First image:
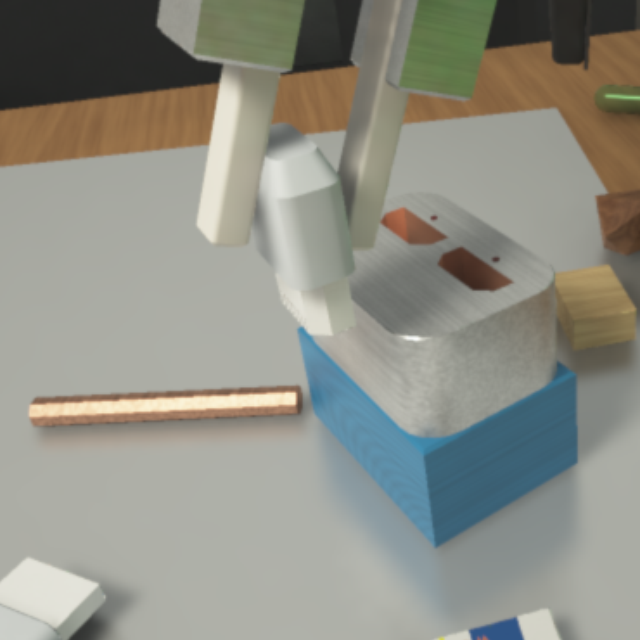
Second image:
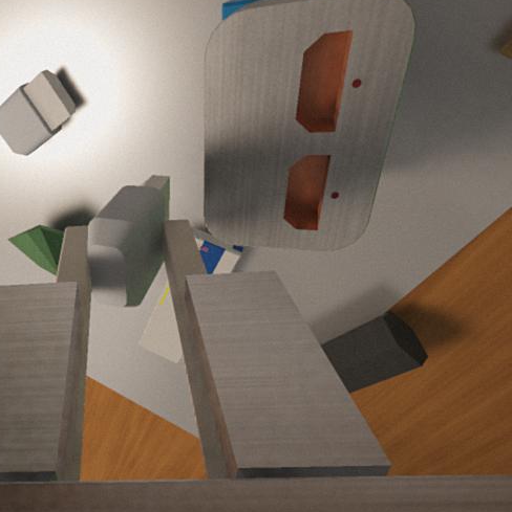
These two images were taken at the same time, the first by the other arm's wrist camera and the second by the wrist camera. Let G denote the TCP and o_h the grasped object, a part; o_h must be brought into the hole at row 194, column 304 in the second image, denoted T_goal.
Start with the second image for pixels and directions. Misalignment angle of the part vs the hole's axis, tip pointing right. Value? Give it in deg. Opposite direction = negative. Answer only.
1
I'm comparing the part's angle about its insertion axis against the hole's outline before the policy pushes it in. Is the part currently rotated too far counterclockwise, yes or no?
No.
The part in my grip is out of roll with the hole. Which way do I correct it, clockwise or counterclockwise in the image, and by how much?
Counterclockwise, by 3°.
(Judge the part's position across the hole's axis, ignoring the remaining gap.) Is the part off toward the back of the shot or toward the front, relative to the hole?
Toward the back
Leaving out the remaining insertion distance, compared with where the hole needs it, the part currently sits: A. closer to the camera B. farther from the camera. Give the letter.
B
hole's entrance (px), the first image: (471,270)
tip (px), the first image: (315,310)
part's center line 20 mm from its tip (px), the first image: (299,234)
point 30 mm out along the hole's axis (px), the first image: (462,164)
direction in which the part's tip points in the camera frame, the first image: [0.04, 0.85, 0.52]
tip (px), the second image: (155,208)
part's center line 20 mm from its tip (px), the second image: (135,237)
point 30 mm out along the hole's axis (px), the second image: (301,244)
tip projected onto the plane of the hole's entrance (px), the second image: (162,197)
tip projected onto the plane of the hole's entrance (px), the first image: (321,340)
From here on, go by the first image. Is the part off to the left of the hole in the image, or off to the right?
It's off to the left.
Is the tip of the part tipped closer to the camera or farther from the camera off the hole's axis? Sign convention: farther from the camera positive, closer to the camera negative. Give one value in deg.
0
